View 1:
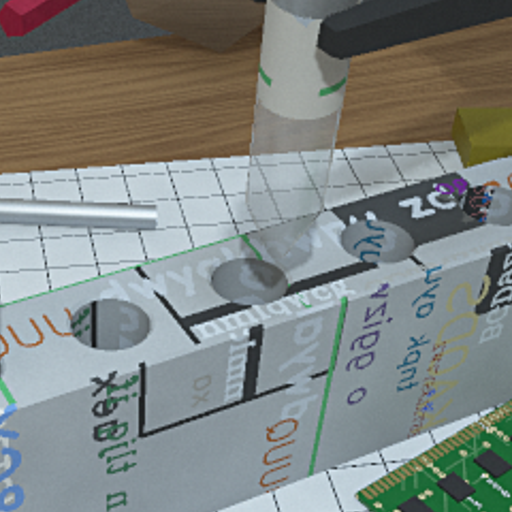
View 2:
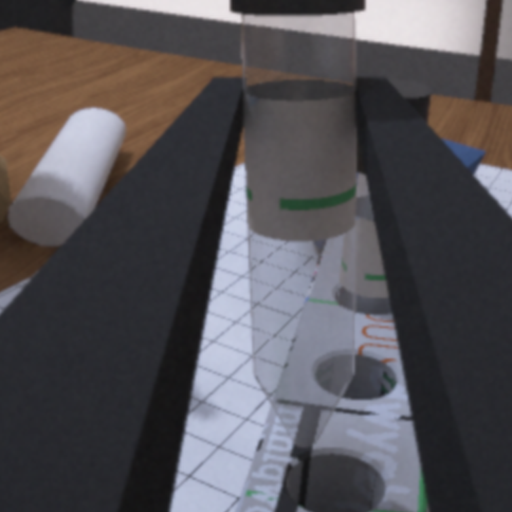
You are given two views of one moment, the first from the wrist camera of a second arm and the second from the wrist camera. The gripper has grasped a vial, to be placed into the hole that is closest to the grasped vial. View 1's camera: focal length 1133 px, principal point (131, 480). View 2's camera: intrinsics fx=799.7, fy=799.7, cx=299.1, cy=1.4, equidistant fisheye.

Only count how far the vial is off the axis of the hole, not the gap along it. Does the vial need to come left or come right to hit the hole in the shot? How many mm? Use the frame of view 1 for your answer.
Left, 5 mm

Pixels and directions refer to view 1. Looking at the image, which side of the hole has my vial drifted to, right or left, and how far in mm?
Right, 5 mm

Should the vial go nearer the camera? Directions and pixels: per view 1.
No

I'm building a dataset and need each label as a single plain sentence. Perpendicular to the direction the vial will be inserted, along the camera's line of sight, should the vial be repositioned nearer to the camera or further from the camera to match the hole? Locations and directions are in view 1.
It should be repositioned further from the camera.

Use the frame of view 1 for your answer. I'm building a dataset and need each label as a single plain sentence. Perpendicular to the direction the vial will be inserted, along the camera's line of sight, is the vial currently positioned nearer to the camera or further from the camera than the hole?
It is positioned nearer to the camera.

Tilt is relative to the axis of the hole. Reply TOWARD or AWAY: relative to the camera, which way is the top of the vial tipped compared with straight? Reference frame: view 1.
TOWARD

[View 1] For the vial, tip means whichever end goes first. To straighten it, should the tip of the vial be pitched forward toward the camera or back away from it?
The tip should be pitched forward toward the camera.

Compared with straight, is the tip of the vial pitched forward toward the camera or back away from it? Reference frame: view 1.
The tip is pitched back away from the camera.
